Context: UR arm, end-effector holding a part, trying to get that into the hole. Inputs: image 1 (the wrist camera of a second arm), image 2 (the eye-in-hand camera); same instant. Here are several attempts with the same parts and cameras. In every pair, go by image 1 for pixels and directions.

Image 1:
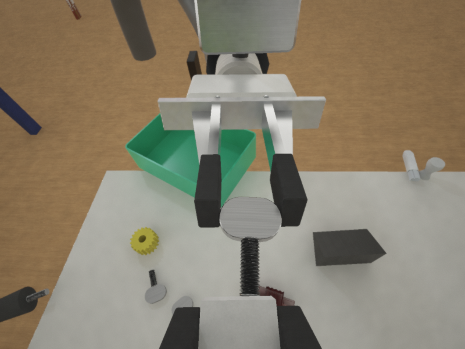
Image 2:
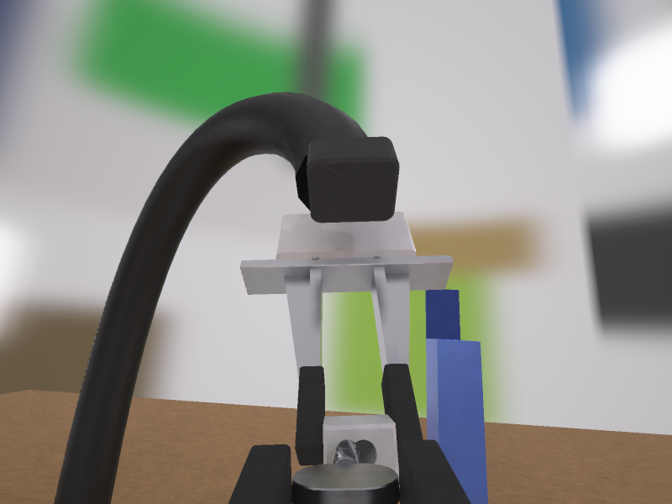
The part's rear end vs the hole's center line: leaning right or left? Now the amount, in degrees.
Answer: 3 degrees right
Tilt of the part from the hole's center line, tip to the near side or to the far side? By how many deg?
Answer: 0 degrees
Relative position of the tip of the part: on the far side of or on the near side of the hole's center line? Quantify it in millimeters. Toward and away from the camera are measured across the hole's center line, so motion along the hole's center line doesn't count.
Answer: 0.8 mm to the near side
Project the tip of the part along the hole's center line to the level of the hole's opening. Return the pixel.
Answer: (249, 297)

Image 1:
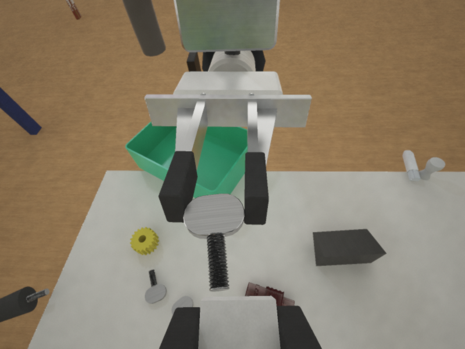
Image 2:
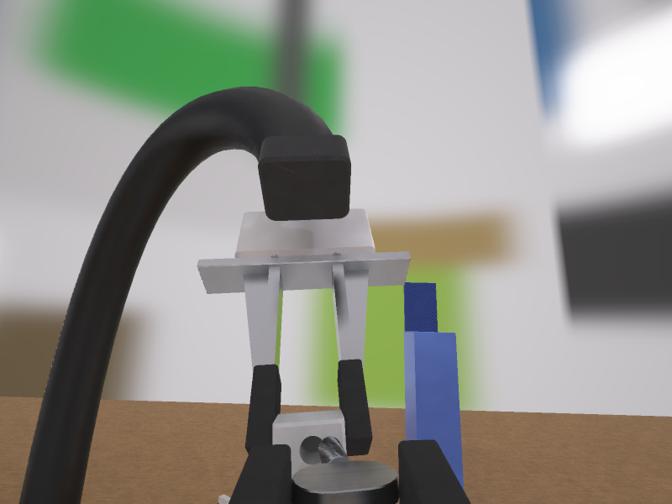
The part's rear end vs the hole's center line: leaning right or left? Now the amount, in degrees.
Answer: 5 degrees left
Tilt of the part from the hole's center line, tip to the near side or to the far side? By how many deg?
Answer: 2 degrees to the near side
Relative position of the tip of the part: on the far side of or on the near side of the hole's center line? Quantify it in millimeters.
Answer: 0.6 mm to the near side
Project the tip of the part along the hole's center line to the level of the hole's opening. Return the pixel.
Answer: (219, 297)

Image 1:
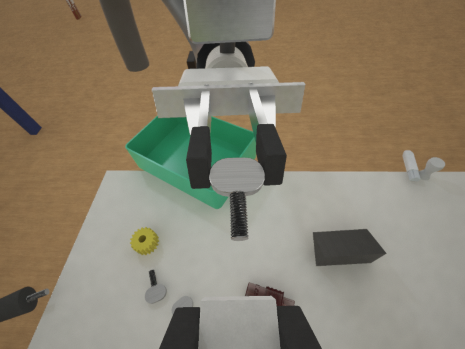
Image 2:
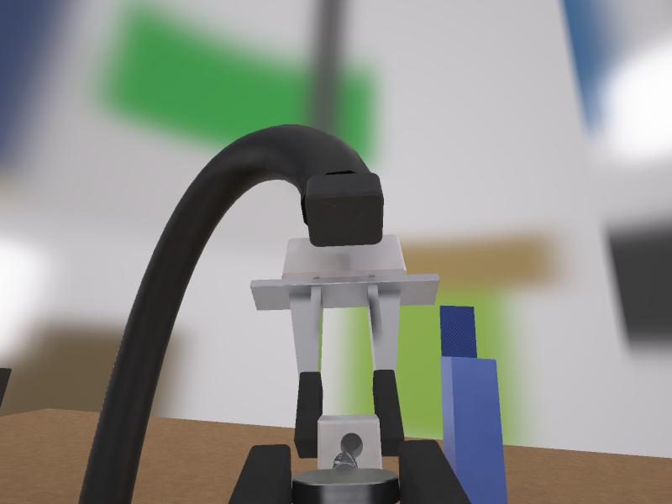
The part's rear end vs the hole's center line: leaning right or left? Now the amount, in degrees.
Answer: 1 degree left
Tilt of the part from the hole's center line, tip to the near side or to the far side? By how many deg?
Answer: 4 degrees to the far side
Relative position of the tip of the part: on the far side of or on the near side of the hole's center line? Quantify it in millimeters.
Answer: 1.9 mm to the far side
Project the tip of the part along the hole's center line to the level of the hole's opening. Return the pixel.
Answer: (241, 297)

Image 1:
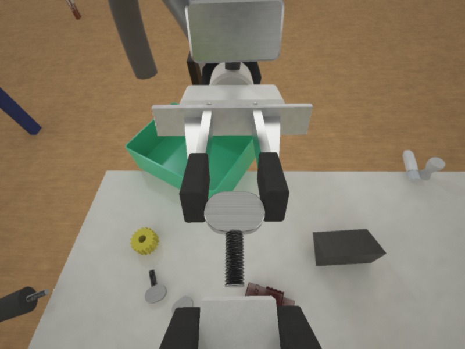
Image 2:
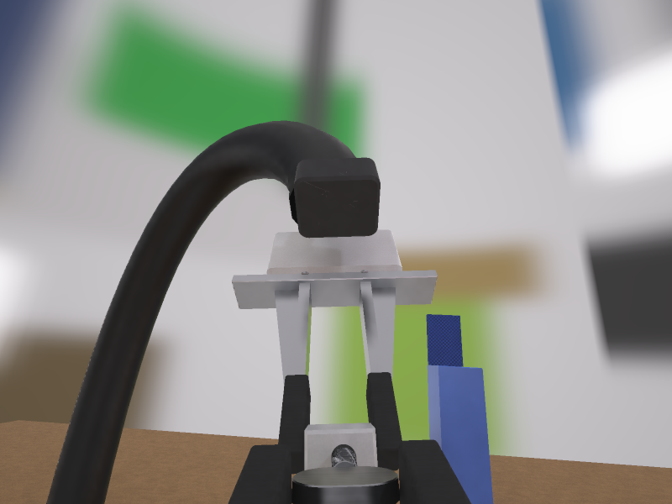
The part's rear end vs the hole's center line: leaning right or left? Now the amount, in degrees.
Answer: 1 degree right
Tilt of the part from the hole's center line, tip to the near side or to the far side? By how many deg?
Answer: 0 degrees
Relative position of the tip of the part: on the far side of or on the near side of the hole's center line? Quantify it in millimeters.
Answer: 0.2 mm to the near side
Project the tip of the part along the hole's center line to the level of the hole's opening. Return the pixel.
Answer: (234, 297)
